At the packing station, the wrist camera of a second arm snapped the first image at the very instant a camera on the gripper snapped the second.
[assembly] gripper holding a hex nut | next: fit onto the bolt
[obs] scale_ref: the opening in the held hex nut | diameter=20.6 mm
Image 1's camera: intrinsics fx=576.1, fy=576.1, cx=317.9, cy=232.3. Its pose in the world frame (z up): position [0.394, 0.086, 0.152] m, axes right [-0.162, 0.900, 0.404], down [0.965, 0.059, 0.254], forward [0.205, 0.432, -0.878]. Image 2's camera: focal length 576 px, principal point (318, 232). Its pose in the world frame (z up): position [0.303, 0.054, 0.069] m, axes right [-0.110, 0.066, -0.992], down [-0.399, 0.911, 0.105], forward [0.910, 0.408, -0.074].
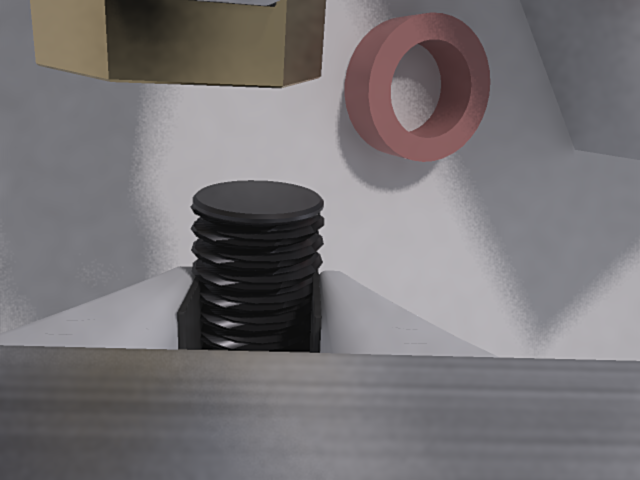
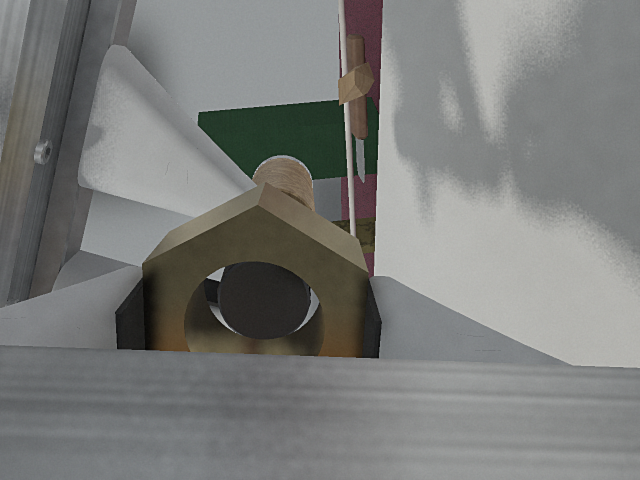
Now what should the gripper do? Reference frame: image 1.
Move the hex nut 10 mm right and 1 mm farther from the camera. Then guide it straight on.

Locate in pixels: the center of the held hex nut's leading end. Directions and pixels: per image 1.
(188, 72)

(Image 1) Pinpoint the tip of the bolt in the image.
(259, 195)

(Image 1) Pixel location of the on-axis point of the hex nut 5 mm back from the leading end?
(188, 33)

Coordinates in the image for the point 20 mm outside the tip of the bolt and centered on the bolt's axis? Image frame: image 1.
(262, 52)

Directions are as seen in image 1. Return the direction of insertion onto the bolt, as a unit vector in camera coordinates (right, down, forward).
[-0.05, 0.94, 0.33]

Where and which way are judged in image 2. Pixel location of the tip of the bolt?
(263, 300)

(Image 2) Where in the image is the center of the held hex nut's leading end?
(263, 285)

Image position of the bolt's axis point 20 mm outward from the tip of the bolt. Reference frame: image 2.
(256, 344)

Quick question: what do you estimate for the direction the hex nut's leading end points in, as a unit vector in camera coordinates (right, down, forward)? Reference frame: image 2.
[-0.02, -0.27, 0.96]

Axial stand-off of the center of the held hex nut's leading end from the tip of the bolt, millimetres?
17 mm

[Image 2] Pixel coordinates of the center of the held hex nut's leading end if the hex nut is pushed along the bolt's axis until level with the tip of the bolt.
(268, 255)

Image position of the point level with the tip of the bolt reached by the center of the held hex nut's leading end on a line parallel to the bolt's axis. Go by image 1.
(190, 195)
